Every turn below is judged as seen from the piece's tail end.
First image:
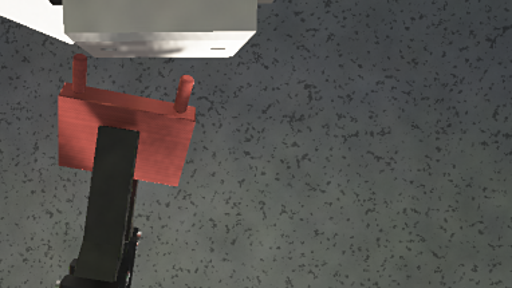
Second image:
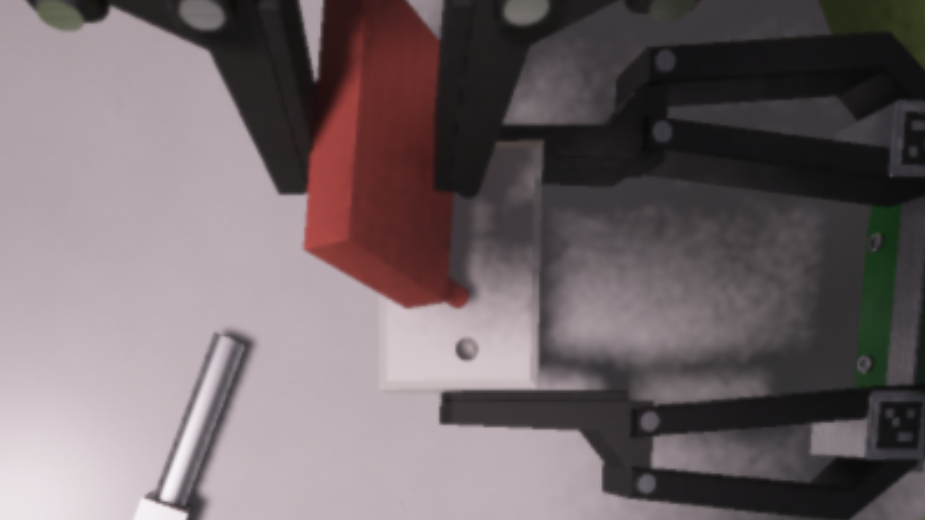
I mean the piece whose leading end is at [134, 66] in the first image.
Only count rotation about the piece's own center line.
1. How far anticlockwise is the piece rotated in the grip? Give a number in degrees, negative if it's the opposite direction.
-5
